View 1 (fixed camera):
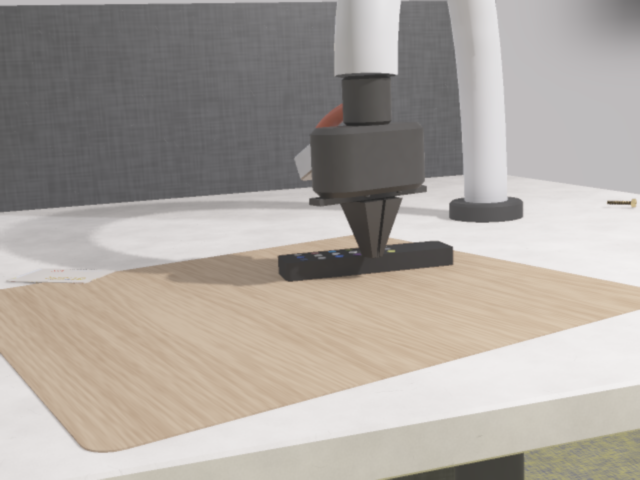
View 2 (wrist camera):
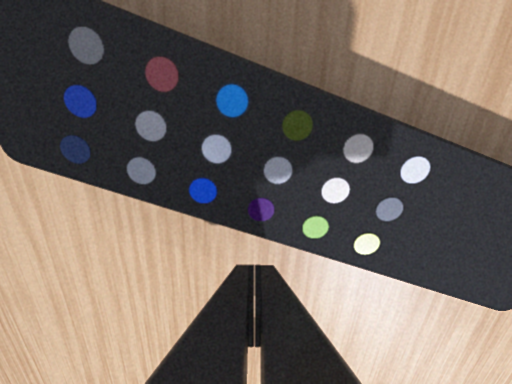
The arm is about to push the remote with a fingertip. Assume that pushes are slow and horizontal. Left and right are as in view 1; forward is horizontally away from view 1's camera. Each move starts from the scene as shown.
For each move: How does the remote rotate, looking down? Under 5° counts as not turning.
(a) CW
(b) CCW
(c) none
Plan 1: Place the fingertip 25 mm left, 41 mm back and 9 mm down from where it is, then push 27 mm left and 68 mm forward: a
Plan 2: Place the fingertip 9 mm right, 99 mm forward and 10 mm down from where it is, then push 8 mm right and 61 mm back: a
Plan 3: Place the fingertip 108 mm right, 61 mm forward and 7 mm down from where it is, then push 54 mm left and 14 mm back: c
